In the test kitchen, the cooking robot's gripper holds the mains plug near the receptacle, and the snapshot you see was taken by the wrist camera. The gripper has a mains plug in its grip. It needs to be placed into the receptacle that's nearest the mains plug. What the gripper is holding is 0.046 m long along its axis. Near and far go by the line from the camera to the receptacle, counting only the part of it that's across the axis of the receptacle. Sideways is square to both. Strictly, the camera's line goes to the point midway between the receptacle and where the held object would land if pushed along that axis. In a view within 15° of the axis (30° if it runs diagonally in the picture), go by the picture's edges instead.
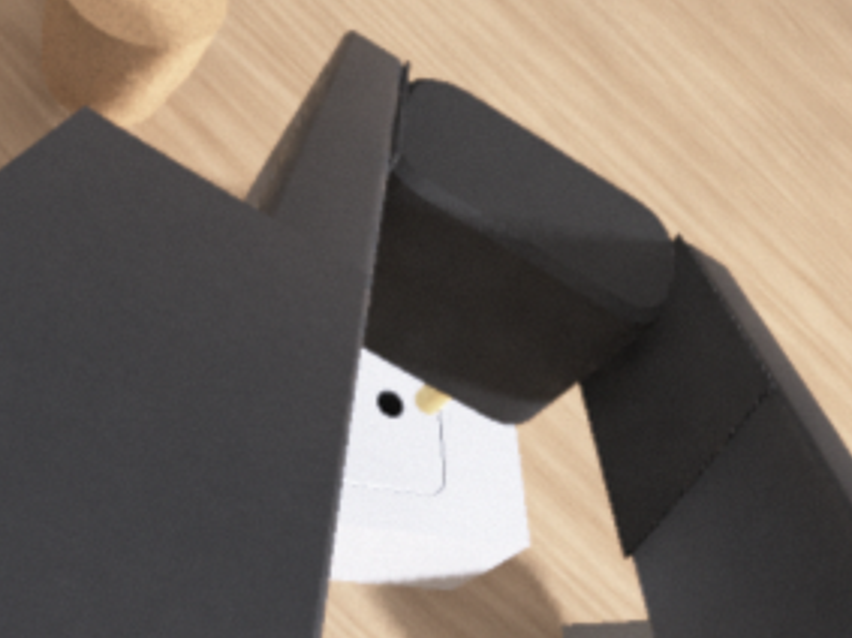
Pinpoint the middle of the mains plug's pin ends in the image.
(369, 371)

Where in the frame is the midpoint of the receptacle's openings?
(335, 394)

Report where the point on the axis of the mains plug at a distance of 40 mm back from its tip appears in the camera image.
(516, 220)

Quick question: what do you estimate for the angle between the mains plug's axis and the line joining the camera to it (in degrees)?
38 deg

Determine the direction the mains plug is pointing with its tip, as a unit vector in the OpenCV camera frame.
[-0.47, 0.57, 0.68]

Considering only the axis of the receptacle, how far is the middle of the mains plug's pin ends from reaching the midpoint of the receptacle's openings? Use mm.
12.5 mm

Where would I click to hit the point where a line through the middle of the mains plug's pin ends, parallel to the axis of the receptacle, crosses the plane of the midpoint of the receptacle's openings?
(334, 407)

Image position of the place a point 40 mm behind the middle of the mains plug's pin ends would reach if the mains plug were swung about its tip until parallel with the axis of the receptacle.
(516, 220)

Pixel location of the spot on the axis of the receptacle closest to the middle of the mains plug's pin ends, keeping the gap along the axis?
(370, 357)

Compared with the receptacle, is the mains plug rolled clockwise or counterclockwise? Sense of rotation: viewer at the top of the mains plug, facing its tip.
clockwise

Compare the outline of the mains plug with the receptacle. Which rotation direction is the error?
Clockwise

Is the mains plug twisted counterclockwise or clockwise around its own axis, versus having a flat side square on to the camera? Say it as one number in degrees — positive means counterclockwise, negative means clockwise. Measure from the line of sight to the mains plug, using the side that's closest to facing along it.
+19

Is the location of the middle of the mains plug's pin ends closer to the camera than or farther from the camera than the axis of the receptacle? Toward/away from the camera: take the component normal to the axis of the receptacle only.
closer

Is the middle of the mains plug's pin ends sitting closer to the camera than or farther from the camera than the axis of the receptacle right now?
closer
